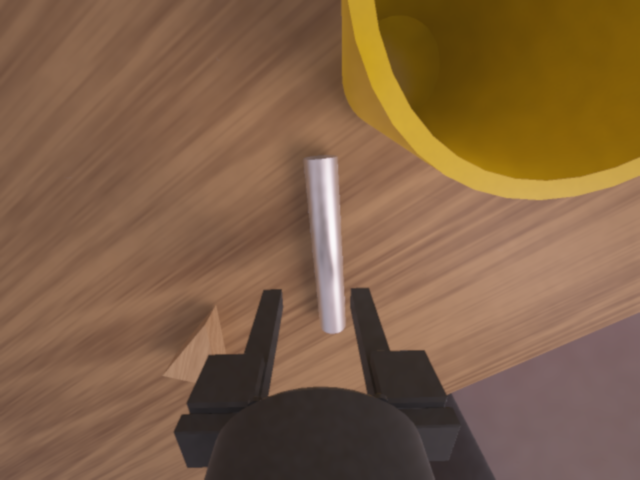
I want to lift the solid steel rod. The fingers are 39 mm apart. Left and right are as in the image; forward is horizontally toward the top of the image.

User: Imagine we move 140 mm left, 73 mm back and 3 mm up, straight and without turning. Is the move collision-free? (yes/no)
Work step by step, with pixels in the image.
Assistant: Path of the gripper's tip: [316, 295] to [110, 390]
Height above the table: 32 mm to 35 mm
Nothing is in the way.
Answer: yes

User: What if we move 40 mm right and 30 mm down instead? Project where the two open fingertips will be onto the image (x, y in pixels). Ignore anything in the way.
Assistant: [345, 269] and [401, 268]

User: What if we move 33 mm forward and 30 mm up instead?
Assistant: [270, 275] and [362, 273]

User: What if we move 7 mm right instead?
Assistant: [294, 296] and [361, 295]

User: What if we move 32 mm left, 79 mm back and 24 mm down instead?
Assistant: [251, 361] and [301, 360]

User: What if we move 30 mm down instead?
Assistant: [287, 270] and [344, 269]

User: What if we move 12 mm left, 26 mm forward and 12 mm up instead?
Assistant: [253, 268] and [331, 266]
